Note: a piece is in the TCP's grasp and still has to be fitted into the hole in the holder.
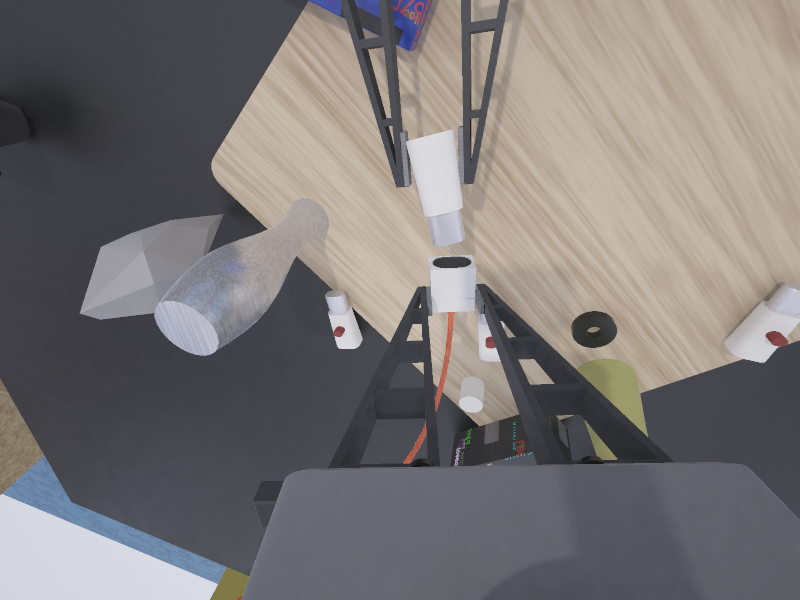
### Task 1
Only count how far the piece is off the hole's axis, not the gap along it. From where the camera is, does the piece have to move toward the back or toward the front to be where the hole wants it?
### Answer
front
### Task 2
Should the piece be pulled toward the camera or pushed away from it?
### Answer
pulled
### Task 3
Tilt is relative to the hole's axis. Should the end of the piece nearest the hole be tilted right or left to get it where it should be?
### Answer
left
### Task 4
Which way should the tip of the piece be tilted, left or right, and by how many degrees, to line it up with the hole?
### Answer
Left, 11 degrees
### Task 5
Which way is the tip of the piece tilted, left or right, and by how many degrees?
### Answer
Right, 11 degrees
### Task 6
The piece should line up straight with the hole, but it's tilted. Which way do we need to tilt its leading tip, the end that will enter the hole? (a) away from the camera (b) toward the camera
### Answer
a
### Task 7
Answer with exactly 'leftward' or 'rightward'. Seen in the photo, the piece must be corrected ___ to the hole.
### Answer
rightward
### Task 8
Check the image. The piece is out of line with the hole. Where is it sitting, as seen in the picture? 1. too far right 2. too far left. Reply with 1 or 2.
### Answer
2
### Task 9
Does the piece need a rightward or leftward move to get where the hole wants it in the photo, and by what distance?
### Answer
Rightward, 1 mm
